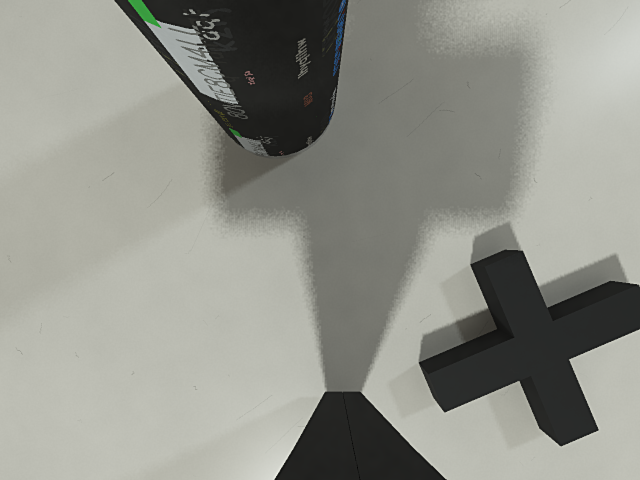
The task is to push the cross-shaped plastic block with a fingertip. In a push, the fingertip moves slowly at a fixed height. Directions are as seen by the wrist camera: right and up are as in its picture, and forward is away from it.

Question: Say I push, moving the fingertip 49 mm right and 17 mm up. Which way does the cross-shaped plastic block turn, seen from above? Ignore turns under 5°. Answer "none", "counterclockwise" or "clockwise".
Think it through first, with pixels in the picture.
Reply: The push goes from (342, 408) to (458, 367).
In the picture, it goes mostly right.
The center of mass is at (531, 343).
The push's line passes through the center of mass.
Pushing right, through the center of mass, slides it with almost no turn.
Answer: none
